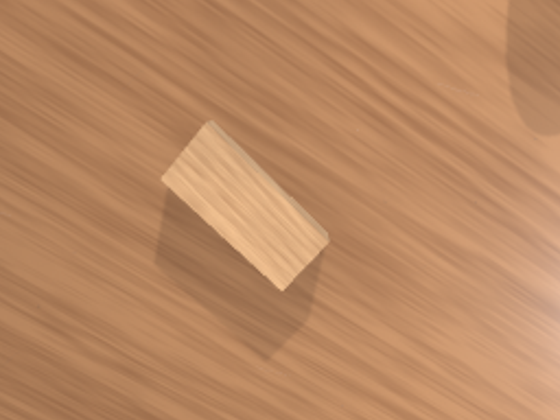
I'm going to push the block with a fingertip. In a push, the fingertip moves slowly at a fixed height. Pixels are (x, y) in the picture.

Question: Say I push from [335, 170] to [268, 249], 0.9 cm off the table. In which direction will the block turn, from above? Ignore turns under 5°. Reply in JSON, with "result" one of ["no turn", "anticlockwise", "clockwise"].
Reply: {"result": "clockwise"}
